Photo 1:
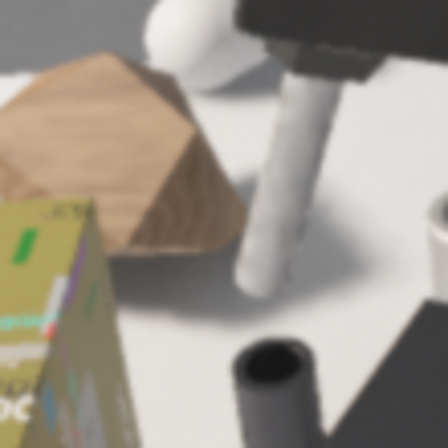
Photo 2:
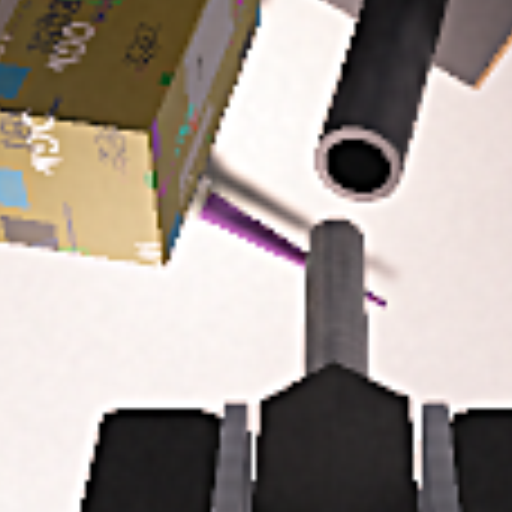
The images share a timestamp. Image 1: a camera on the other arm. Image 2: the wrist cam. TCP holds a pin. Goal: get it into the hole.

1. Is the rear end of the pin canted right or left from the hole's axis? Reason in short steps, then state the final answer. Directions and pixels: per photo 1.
Leading end at (261, 282)
30 mm back along its center line: (311, 97)
If it were straight, that would be at (231, 60)
The difference has a component of 73.1 px right
At about 9.53 px/mm, that's 73.1 / 9.53 = 7.7 mm
Its rear end leans asin(7.7 / 30) = 15° that way, so its leading end points left
Answer: Right
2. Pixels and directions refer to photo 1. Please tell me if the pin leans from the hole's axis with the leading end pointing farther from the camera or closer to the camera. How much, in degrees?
14° farther
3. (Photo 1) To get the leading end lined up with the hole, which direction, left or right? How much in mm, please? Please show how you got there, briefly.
Leading end at (261, 282), hole at (273, 363)
Gap along the axis ≈ 12.3 mm
Pushed straight in, it lands at (272, 363)
Its miss has a component of 0.7 px left
Scale that way ≈ 8.45 px/mm
Offset = 0.7 / 8.45 = 0.1 mm
Answer: 0.1 mm right
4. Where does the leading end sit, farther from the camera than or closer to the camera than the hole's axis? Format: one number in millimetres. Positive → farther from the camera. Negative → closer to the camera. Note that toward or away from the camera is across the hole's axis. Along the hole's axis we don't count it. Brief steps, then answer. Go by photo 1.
Photo 1: leading end at (261, 282), hole at (273, 363)
Photo 2: leading end at (335, 240), hole at (357, 166)
Let g be the gap along the axis, d the offset away from photo 1's camera, and s the offset to the right in photo 1
s ≈ -0.1 mm
In photo 1 it looks 9.4 mm out along the axis: 0.76 g + 0.64 d = 9.4
In photo 2 it looks 0.0 mm across the axis (right is positive): -0.94 d - 0.35 s = 0.0
Solving: g = 12.3 mm, d = 0.0 mm
Answer: 0.0
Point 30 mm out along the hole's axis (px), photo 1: (244, 155)
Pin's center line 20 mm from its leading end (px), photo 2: (335, 331)
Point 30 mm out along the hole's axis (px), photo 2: (301, 357)
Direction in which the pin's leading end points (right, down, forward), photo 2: [0.00, -0.64, 0.77]
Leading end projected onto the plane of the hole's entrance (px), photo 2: (357, 166)
